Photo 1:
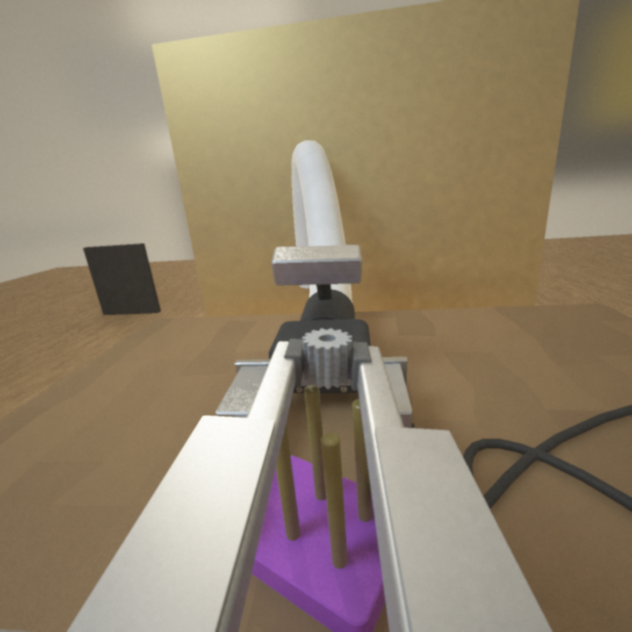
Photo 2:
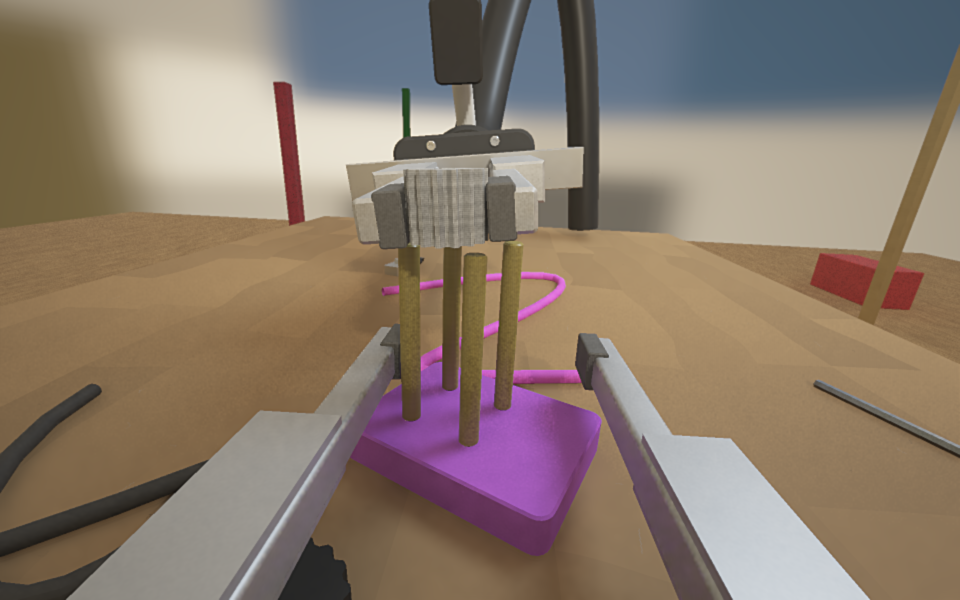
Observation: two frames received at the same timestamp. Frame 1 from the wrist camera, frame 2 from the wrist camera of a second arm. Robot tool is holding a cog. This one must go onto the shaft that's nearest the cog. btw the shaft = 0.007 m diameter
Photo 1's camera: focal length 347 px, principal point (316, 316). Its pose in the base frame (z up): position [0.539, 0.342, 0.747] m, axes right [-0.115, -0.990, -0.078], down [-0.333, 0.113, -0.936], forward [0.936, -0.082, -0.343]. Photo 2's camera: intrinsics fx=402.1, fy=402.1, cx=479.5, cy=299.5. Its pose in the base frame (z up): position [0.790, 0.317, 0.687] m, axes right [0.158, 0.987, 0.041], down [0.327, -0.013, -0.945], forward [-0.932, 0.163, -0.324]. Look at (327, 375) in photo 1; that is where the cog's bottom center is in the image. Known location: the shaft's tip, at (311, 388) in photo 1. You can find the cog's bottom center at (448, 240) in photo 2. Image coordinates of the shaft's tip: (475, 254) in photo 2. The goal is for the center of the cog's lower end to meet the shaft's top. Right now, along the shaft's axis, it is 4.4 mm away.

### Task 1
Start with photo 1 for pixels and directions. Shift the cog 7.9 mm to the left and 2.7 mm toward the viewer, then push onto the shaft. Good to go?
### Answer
No. Tilt the cog's tail end 3° to the left, pivoting on its bottom. Then make that move, and slide it straight on.

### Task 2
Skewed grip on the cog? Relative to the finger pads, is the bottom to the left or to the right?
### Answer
right
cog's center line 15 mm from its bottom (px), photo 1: (327, 346)
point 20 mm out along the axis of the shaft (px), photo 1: (307, 349)
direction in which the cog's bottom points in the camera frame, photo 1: [0.02, 0.94, 0.34]
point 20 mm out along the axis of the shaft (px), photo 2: (478, 182)
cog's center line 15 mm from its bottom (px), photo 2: (446, 184)
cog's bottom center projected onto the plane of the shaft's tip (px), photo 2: (448, 255)
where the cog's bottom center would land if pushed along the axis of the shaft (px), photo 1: (328, 383)

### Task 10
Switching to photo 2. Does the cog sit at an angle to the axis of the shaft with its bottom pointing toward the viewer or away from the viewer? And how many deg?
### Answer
0°
